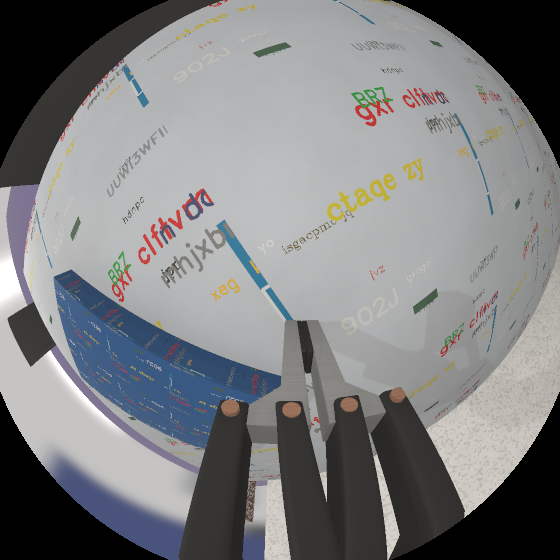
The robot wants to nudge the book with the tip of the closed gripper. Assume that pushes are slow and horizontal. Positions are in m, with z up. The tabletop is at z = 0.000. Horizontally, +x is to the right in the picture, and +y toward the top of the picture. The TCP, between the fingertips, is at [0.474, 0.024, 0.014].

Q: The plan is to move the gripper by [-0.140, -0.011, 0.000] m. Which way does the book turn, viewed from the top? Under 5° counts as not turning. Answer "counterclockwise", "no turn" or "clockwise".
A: counterclockwise

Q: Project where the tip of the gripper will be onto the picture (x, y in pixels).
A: [104, 327]

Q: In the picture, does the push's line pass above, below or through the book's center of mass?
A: Above it

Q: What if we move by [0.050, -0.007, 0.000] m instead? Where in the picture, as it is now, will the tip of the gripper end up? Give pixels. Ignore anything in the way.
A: [388, 335]
